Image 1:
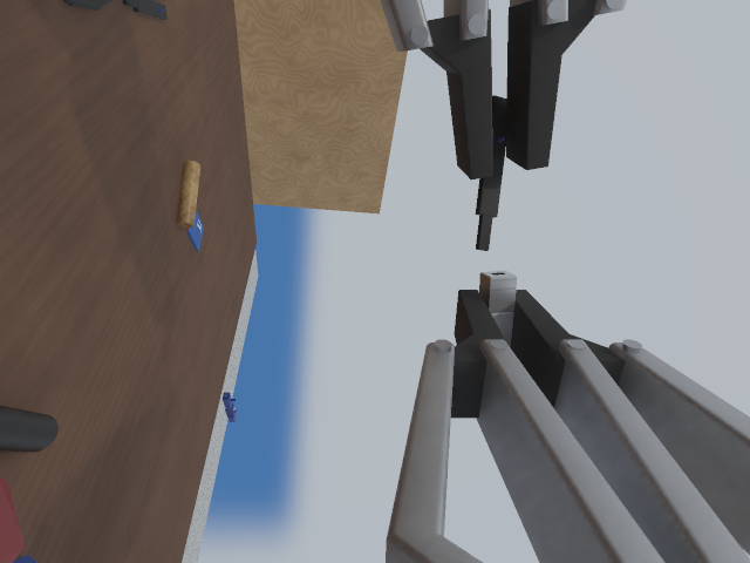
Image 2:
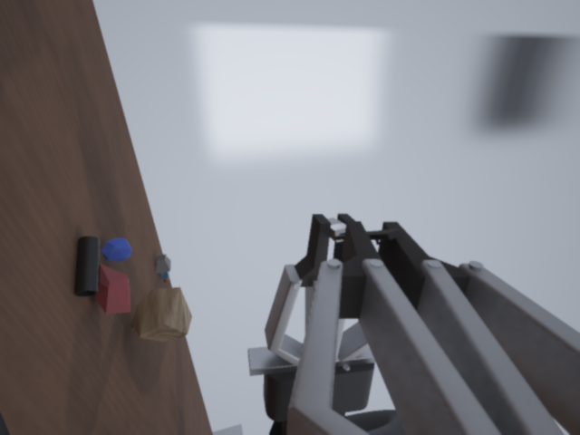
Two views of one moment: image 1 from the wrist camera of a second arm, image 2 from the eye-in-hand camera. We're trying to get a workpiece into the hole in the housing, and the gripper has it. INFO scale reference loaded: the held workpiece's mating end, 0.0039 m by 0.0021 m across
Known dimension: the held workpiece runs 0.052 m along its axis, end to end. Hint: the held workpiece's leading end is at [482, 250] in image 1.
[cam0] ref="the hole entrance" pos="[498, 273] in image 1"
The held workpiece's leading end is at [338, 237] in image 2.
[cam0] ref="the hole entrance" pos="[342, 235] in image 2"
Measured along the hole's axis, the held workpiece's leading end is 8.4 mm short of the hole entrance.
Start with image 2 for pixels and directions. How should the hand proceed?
Tilt the workpiece's back end 9 degrees to the left and 15 degrees toward the bottom of the picture, pivoting on its tip. Roll it 6 degrees clockwise, as seen from its back end. Move the workpiece 5.8 mm to the right and 1.0 mm toward the bottom of the picture. Then guide it straight in.

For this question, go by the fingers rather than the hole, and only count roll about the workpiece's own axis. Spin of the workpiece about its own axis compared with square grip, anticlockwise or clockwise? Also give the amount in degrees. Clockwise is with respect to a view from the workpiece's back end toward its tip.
Unclear from this view: somewhere between 5 degrees clockwise and 33 degrees anticlockwise. I'd look again from closer, or from another side.
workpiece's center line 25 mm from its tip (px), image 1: [491, 177]
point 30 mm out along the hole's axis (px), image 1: [503, 184]
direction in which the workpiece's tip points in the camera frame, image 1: [-0.12, 0.99, 0.01]
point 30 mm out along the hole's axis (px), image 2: [362, 249]
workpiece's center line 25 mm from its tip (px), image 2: [361, 236]
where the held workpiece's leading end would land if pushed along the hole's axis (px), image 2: [333, 233]
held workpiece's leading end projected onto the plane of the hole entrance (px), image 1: [480, 273]

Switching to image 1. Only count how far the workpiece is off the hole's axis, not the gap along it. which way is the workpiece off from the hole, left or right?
left

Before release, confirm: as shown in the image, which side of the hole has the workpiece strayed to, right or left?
Left
